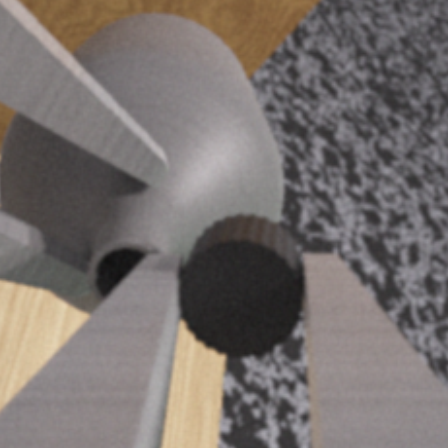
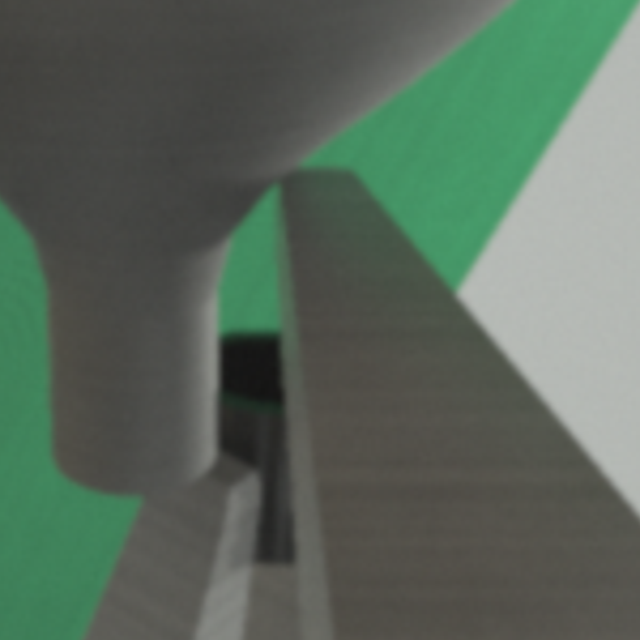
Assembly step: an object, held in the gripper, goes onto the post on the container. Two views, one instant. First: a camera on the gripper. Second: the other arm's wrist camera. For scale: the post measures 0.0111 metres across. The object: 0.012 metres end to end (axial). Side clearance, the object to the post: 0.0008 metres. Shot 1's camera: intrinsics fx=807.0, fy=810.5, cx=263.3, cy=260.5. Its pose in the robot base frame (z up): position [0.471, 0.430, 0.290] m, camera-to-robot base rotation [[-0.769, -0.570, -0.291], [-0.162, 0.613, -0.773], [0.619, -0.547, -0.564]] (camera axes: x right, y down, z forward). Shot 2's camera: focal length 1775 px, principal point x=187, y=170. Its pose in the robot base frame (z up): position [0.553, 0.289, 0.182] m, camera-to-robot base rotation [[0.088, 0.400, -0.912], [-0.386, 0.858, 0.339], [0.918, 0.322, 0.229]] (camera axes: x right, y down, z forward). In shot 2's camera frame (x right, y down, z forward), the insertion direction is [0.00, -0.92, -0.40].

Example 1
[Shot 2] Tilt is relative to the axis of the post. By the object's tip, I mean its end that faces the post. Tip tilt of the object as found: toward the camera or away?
As found, the tip is tilted 7° away from the camera.
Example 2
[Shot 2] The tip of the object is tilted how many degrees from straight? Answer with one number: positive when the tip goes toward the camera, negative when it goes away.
-7°
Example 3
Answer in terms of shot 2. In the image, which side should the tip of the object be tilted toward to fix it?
Left
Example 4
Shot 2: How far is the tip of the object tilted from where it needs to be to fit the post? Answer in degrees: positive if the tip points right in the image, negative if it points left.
+3°
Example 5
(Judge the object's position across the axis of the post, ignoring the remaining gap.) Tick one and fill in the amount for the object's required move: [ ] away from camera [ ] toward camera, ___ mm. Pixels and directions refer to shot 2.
Toward camera, 13.4 mm
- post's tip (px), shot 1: x=126, y=277
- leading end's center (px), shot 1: x=246, y=269
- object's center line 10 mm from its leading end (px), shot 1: x=241, y=295
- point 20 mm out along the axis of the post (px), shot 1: x=115, y=341
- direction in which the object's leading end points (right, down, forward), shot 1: [0.04, -0.33, 0.94]
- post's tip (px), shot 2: x=133, y=452
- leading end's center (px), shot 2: x=279, y=370
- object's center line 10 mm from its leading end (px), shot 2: x=271, y=492
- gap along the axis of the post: 1.3 mm
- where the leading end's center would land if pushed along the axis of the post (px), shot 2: x=280, y=355
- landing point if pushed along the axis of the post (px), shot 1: x=245, y=266
